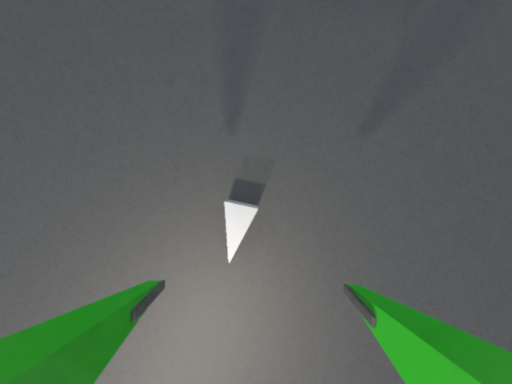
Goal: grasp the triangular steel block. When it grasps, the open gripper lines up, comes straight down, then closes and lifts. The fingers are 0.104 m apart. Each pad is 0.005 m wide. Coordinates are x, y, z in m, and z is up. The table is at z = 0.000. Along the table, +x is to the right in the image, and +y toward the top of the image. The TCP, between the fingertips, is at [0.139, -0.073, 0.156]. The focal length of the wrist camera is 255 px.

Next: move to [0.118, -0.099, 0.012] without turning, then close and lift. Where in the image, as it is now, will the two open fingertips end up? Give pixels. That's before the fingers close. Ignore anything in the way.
[191, 258] and [281, 260]

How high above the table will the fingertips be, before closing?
0.012 m

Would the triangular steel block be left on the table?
Yes

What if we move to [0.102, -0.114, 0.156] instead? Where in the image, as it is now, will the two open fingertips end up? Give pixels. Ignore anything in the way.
[102, 353] and [279, 357]

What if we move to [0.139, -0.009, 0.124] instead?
[180, 176] and [328, 179]

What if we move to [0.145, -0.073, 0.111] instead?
[194, 261] and [331, 264]

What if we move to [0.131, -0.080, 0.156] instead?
[152, 296] and [329, 300]
